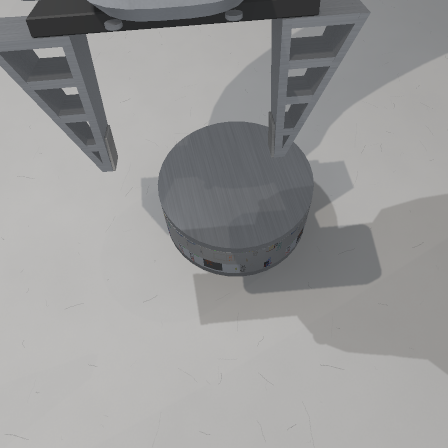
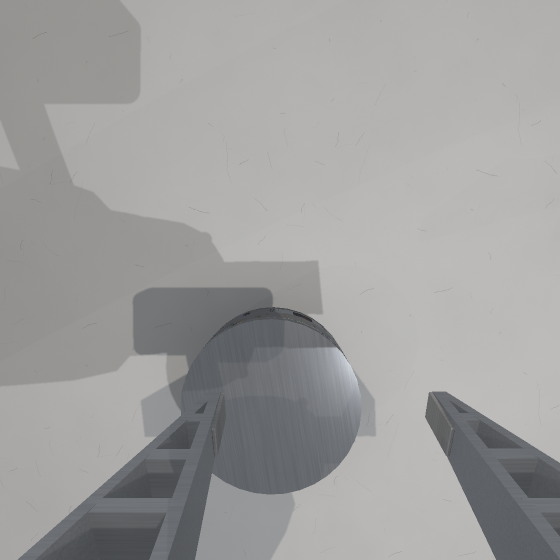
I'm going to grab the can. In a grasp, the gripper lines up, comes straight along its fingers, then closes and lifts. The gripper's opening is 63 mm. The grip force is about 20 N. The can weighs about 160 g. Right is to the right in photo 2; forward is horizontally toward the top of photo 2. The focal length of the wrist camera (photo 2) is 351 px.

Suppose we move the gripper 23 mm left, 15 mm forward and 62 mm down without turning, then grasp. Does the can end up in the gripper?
No.

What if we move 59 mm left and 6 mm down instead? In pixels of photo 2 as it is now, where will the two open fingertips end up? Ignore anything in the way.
(51, 396) and (240, 395)

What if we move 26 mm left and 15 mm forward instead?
(141, 358) and (344, 357)

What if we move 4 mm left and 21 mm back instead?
(213, 469) and (412, 469)

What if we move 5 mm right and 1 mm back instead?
(242, 407) and (443, 407)

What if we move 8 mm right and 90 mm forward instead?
(248, 109) and (464, 107)

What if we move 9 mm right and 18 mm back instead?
(255, 458) and (454, 458)

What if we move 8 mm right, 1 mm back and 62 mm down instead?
(263, 352) and (391, 351)
